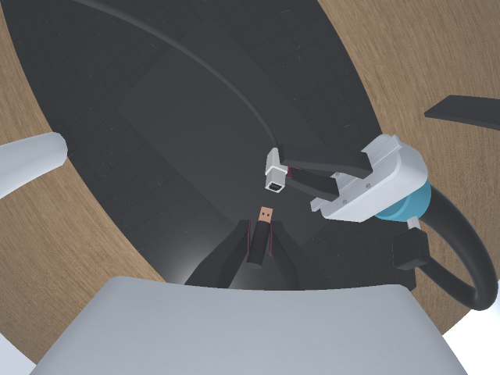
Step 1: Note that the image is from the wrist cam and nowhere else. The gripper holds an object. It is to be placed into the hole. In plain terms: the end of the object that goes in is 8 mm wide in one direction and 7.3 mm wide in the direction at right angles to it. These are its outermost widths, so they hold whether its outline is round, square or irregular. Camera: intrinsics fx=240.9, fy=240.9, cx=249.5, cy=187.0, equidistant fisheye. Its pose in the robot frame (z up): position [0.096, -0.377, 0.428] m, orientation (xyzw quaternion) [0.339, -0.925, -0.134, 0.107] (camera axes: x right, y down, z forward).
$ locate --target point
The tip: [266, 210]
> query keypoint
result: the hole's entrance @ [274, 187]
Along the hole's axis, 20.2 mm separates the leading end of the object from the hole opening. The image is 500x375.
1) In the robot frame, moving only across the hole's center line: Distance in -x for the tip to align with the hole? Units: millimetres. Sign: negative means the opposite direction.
+2.9

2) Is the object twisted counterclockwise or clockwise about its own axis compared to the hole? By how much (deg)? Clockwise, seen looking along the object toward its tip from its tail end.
Unclear from this view: somewhere between 6° clockwise and 33° counterclockwise. A closer look or another angle would help.

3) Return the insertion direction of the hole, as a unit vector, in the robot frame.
[0.23, -0.59, -0.77]

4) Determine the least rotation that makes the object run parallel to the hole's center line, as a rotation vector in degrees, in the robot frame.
[2, -4, 3]

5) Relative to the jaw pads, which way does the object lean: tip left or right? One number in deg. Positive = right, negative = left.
+11
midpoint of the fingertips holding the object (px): [260, 231]
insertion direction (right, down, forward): [0.14, -0.82, 0.56]
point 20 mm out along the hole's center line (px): [272, 210]
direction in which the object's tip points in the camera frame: [0.23, -0.79, 0.56]
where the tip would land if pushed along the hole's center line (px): [269, 186]
